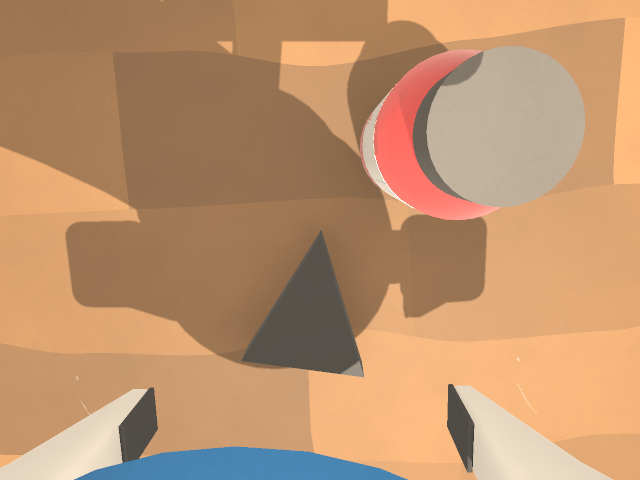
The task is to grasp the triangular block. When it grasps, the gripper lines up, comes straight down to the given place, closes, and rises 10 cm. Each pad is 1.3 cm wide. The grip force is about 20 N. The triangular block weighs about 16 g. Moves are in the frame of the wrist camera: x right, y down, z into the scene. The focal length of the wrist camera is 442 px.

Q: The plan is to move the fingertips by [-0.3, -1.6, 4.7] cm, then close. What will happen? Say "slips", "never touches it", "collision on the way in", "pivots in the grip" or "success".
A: success
